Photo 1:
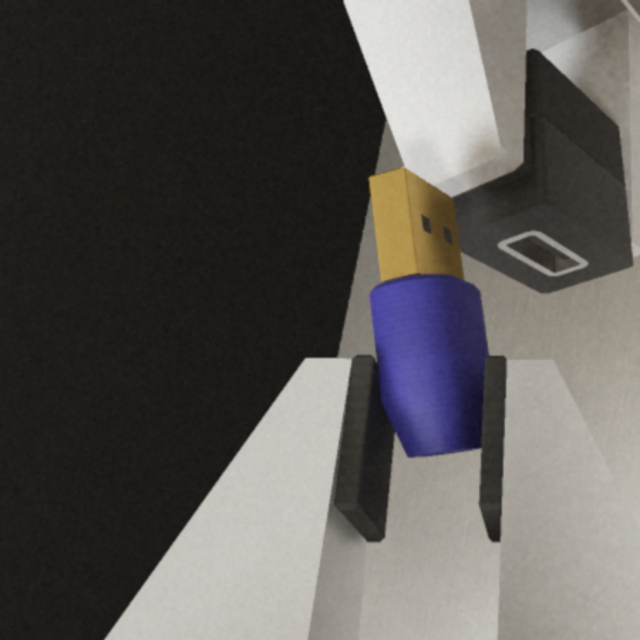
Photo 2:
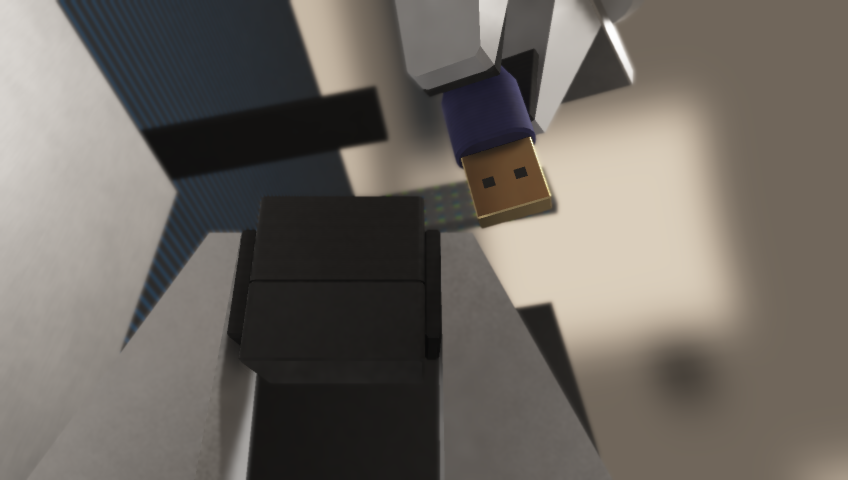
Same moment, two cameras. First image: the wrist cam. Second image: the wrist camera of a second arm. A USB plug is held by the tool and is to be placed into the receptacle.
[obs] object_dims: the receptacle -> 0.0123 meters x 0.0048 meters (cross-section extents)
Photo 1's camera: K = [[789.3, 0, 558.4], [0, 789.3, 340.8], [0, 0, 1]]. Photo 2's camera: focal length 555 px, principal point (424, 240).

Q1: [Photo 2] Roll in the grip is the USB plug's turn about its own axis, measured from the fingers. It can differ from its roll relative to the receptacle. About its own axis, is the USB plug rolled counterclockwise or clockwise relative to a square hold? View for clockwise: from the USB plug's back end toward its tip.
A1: counterclockwise
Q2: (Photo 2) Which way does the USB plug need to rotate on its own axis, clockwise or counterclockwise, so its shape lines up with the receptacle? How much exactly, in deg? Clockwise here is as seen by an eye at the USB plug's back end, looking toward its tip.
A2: counterclockwise, 14°
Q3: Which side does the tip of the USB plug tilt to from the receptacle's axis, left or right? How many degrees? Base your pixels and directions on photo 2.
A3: right, 11°
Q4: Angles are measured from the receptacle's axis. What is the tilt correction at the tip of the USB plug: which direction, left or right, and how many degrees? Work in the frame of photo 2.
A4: Left, 11°
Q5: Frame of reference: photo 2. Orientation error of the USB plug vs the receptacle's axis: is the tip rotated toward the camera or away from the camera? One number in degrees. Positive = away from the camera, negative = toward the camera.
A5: -1
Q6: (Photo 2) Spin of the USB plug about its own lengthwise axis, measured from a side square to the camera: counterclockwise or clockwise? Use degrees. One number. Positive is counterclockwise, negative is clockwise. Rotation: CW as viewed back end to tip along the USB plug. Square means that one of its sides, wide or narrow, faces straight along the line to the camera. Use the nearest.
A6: 2
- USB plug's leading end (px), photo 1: (413, 186)
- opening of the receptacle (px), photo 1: (544, 254)
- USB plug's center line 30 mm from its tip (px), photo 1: (446, 451)
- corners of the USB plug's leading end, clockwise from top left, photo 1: (367, 175), (404, 165), (454, 196), (420, 205)
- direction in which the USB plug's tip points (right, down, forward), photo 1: [-0.15, -0.98, 0.16]
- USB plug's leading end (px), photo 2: (515, 214)
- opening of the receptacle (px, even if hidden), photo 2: (348, 221)
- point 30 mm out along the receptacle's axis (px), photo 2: (358, 73)
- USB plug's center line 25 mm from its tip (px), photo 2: (478, 94)
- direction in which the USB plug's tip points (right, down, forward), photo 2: [0.19, 0.88, -0.43]
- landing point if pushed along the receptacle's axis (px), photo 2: (515, 221)
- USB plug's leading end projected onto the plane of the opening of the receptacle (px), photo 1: (413, 176)
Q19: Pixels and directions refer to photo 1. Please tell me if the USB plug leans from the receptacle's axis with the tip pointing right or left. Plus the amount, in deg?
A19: left, 6°
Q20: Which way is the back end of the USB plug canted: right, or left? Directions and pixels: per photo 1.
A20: It's canted right.
